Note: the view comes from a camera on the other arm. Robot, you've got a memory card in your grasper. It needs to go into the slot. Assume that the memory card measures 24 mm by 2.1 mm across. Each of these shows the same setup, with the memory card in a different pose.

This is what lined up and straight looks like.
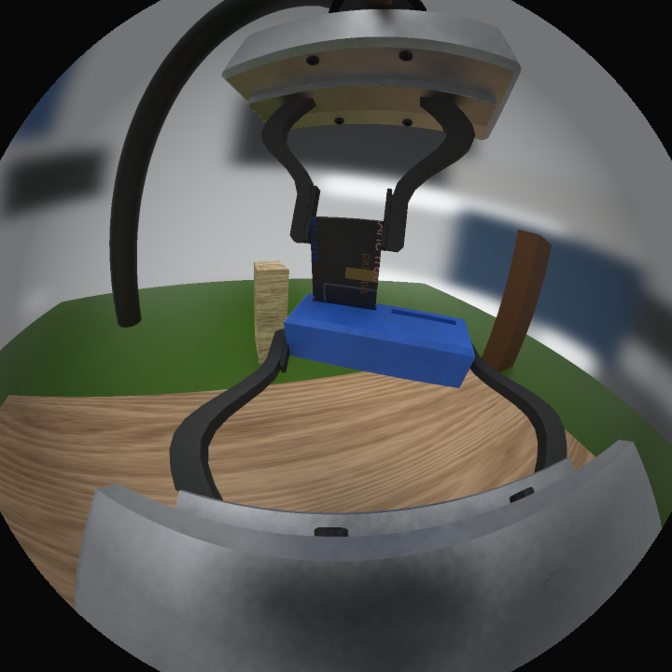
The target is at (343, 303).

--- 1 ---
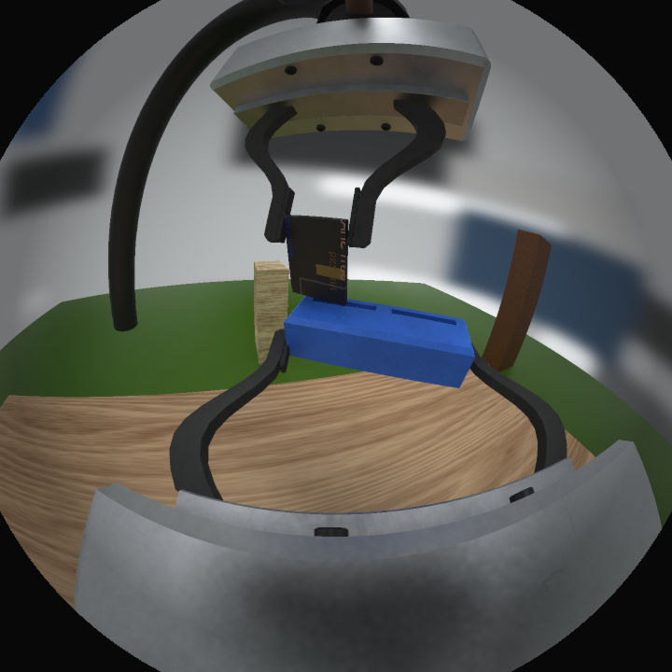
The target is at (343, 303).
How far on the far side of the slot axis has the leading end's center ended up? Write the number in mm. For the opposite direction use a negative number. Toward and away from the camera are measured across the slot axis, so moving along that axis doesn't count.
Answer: 4.0
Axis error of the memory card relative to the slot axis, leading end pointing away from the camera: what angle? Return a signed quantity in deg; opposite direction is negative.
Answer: 3.1
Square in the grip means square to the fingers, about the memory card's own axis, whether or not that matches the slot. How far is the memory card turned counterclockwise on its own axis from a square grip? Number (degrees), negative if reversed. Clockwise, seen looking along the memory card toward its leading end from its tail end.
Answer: -12.0
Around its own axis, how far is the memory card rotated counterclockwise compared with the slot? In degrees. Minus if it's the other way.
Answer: -12.0
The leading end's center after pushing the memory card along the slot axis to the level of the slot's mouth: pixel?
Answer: (318, 298)
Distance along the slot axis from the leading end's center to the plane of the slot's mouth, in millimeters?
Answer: 0.4 mm

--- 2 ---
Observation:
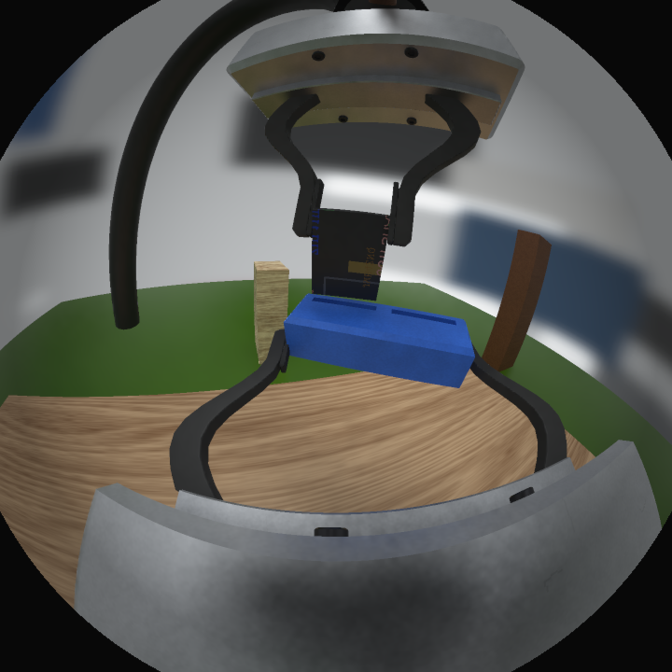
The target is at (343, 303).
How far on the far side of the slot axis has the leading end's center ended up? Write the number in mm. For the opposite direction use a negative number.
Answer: 0.1
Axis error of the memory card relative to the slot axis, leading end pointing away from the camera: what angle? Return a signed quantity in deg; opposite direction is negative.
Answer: 5.6
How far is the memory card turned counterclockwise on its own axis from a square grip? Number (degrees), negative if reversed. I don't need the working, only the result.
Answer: 9.9
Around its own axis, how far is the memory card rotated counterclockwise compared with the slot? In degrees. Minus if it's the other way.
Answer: 10.1
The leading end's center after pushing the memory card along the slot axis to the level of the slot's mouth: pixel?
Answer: (343, 303)
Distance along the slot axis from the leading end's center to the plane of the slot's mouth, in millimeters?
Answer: 3.2 mm

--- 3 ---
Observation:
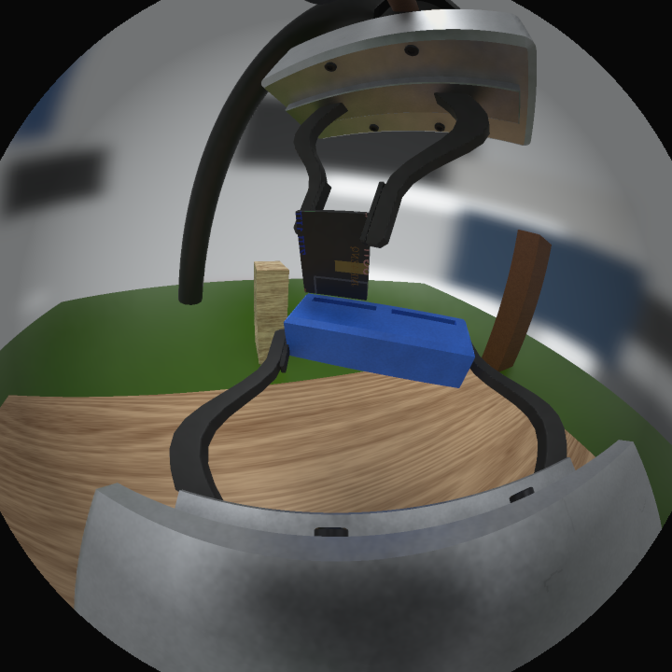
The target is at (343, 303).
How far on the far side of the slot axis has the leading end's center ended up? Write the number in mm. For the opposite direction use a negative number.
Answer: 0.9
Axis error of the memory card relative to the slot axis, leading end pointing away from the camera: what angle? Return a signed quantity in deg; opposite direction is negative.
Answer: 6.8
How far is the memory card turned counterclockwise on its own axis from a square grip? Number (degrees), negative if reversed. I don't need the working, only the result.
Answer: 20.3
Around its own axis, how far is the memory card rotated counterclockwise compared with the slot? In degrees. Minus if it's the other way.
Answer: 0.6
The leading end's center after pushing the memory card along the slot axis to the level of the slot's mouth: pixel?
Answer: (335, 302)
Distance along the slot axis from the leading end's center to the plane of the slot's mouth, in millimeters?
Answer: 3.1 mm

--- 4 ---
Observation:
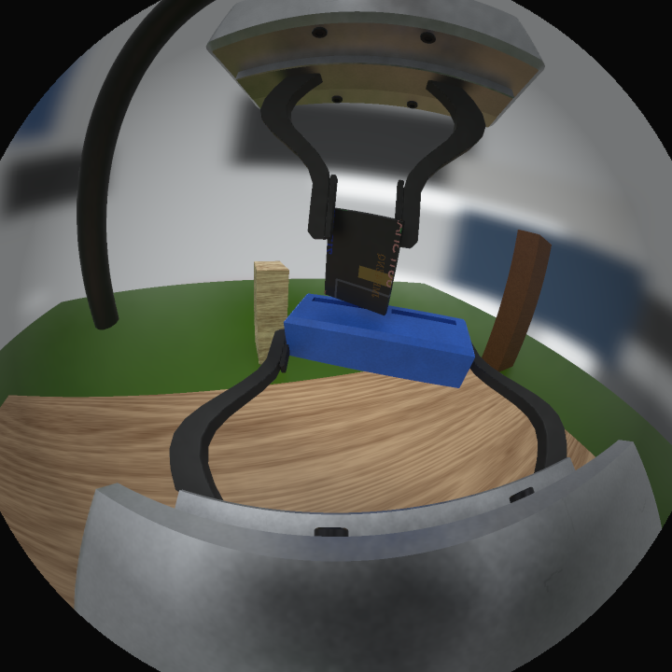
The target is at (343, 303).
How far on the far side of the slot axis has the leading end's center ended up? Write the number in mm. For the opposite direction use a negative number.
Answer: -4.9
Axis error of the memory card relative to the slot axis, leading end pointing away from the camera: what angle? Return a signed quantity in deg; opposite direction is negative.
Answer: 1.0
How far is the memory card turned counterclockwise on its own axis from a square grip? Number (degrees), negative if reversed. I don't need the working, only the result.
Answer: -21.6
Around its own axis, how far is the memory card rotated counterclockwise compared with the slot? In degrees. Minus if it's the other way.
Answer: -14.4
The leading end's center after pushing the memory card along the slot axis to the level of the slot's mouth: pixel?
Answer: (353, 310)
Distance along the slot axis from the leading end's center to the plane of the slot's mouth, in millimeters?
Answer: 3.0 mm

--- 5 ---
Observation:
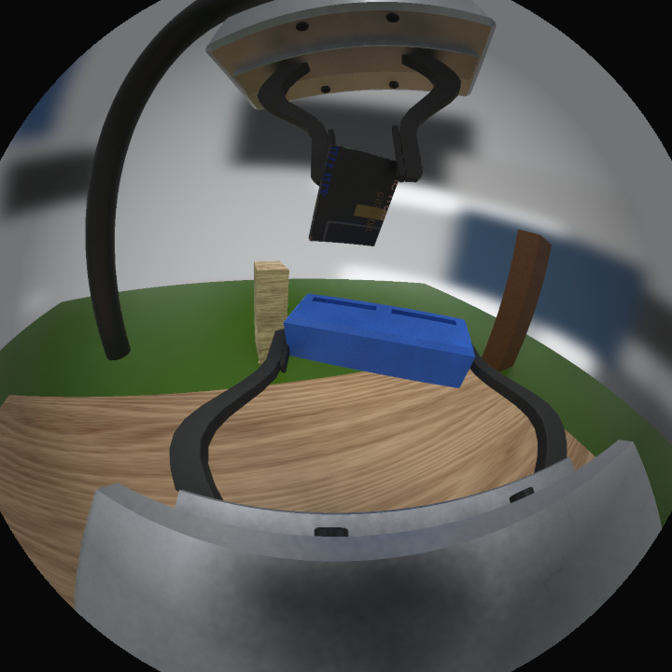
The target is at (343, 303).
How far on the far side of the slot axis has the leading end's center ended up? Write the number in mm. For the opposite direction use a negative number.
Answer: 2.8
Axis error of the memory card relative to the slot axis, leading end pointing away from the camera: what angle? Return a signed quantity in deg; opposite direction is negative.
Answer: 10.7
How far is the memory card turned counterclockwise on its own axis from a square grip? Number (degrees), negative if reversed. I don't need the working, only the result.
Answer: 23.9
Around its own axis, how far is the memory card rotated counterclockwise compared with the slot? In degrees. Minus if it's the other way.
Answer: 33.8
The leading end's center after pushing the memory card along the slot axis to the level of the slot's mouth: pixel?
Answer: (341, 299)
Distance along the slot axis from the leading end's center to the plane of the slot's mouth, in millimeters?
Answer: 23.1 mm

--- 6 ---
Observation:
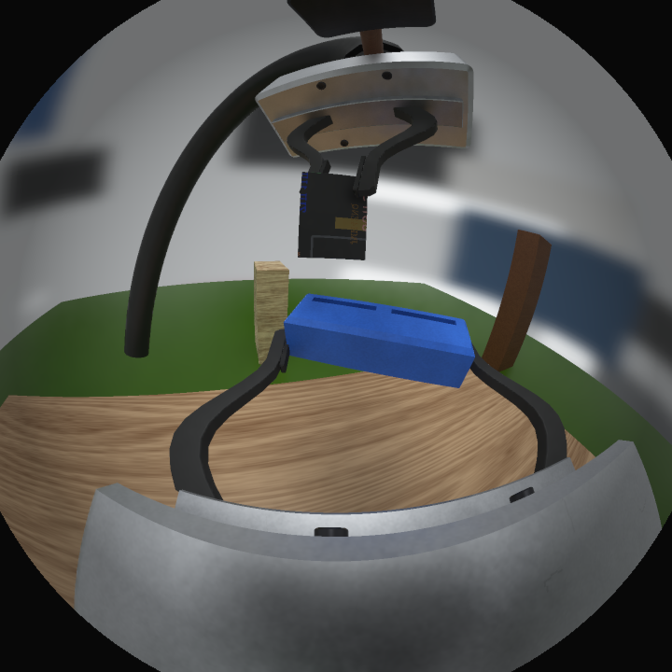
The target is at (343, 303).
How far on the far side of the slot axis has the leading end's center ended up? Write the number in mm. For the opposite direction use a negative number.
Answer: 2.4
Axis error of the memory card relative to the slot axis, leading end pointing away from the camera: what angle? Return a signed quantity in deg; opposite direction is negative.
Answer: -21.5
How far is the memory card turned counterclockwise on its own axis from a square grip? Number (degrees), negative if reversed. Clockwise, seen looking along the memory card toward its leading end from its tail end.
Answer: 31.1
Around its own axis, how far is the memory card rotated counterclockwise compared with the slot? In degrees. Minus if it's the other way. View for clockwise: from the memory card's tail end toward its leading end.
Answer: 25.8
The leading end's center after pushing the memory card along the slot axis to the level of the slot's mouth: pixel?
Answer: (331, 300)
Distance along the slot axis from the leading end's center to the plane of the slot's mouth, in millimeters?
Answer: 17.1 mm

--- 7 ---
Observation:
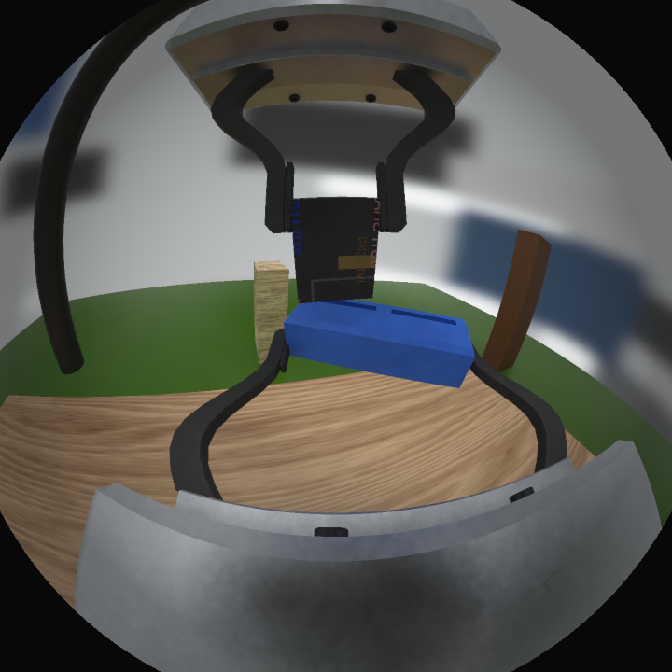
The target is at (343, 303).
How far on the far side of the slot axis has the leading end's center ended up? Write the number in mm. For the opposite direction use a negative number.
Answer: -11.5
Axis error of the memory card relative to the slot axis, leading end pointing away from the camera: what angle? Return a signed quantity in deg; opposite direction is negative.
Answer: 1.4
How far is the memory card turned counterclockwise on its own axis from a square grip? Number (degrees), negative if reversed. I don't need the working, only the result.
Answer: 7.2
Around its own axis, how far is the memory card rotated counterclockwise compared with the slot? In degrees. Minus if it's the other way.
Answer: 25.3
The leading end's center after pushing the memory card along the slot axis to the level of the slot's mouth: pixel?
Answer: (335, 319)
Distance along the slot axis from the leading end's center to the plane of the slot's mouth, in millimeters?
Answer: 8.0 mm
